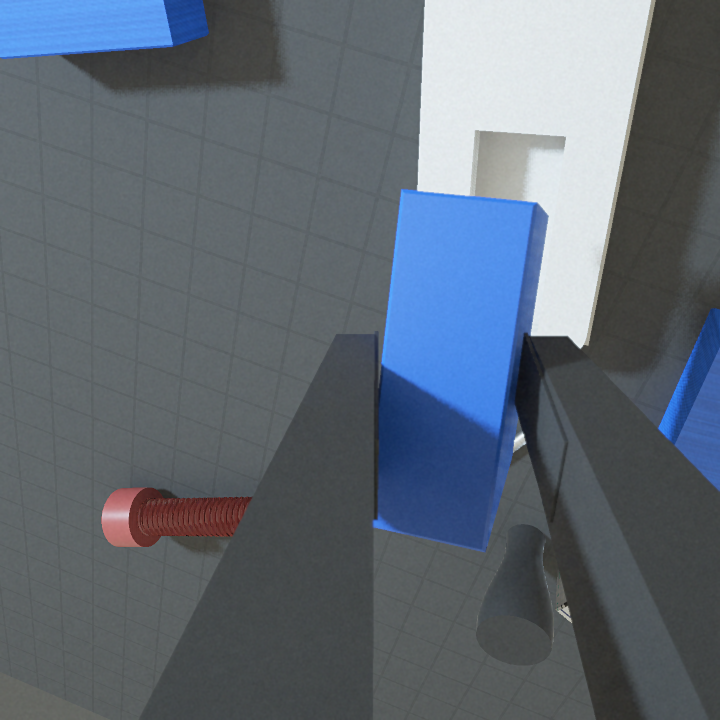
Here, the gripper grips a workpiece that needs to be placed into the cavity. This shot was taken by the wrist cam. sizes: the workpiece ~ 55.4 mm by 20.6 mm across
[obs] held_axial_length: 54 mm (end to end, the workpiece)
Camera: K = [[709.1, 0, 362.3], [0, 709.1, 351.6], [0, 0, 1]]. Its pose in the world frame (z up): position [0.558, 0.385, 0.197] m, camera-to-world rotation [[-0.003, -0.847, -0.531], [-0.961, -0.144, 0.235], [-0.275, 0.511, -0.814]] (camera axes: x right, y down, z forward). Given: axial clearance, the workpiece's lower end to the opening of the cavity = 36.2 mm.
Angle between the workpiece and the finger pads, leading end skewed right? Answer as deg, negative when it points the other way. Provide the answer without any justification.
15
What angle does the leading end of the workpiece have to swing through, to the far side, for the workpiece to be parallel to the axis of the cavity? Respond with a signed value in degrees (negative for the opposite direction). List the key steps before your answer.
Leading end at (484, 333)
50 mm back along its center line: (448, 370)
If it were straight, that would be at (445, 476)
The difference has a component of 88.0 px to the near side
At about 4.71 px/mm, that's 88.0 / 4.71 = 18.7 mm
Its rear end leans asin(18.7 / 50) = 22° that way, so its leading end points to the far side
So: -22
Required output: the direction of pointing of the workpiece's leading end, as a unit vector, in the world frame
[-0.38, -0.03, -0.92]
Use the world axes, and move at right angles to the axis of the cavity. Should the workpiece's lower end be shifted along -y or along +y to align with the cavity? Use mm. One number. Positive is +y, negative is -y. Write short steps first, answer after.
Move right ≈ -0.6 mm, along [-0.15, -0.99, 0.00]
Move to the far side ≈ -7.8 mm, along [-0.99, 0.15, 0.00]
y: -0.6 × -0.99 + -7.8 × 0.15 = -0.6 mm
So: -0.6
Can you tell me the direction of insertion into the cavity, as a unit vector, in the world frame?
[0.00, 0.00, -1.00]
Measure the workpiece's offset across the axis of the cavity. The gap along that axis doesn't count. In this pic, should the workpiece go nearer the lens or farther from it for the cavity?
Nearer
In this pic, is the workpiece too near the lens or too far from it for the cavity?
Too far
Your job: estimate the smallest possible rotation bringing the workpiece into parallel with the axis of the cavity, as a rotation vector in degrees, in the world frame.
[1, -22, 0]
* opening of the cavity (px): (507, 241)
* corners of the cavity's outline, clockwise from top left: (474, 129), (566, 136), (536, 339), (458, 328)
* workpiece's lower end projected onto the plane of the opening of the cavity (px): (502, 268)
